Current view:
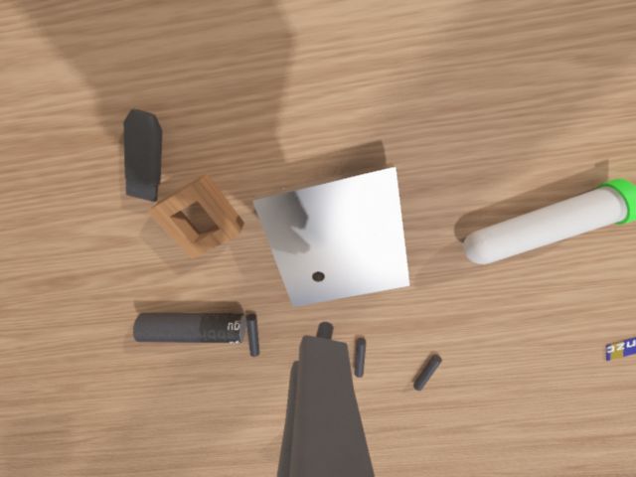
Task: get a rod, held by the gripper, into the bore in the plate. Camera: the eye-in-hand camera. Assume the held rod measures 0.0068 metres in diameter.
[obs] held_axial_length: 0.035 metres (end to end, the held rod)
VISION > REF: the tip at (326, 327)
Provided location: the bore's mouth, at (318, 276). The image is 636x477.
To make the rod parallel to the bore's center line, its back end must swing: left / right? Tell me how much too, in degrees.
right, 11°
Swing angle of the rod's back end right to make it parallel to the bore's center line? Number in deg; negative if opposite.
11
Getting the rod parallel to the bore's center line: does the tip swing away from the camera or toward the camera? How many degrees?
Can't tell exactly from this view: somewhere between 7° toward and 21° away. A closer look or another angle would help.
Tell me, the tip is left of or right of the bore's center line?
right
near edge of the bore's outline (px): (318, 271)
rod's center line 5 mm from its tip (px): (324, 335)
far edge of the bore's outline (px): (318, 282)
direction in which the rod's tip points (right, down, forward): [0.20, -0.46, 0.87]
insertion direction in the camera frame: [0.00, -0.51, 0.86]
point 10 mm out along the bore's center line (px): (318, 288)
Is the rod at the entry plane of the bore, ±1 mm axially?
no
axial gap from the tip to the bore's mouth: 36.7 mm
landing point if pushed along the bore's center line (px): (324, 276)
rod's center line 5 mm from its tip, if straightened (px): (326, 336)
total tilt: 12°
